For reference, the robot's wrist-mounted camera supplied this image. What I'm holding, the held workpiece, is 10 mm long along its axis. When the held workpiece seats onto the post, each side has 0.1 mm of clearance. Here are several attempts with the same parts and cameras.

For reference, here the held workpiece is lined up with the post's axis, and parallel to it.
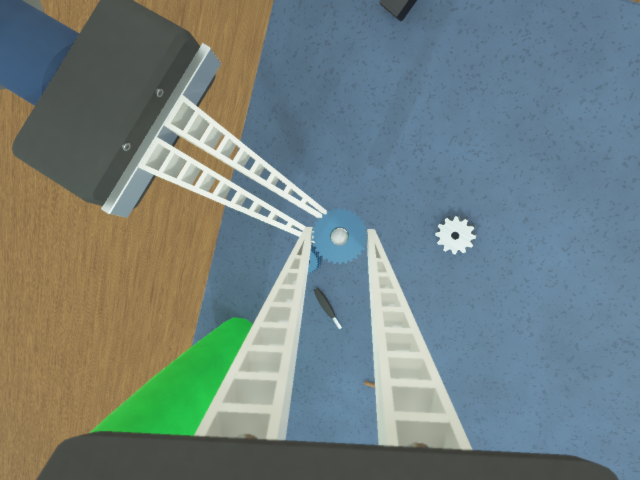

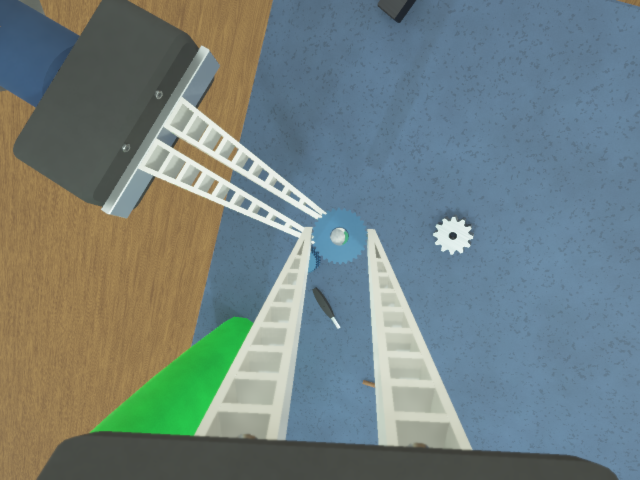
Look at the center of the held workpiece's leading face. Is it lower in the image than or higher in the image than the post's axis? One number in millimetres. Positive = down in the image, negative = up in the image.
-0.1

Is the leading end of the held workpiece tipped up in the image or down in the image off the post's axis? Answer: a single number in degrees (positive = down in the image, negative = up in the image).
0

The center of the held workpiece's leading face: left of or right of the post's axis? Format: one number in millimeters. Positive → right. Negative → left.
1.4
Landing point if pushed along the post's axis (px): (339, 237)

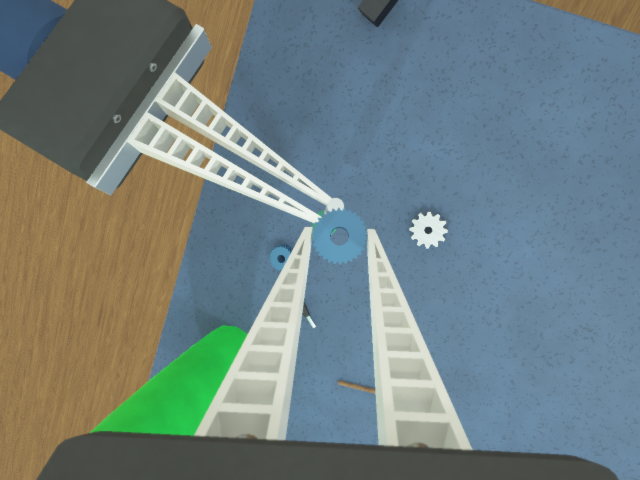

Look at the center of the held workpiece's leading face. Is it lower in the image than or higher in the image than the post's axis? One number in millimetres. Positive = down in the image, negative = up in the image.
15.9

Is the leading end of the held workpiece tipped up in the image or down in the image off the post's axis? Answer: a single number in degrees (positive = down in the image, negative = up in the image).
-4

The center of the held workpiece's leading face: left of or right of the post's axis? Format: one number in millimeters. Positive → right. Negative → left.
1.0
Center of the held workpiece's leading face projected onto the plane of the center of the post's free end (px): (337, 238)
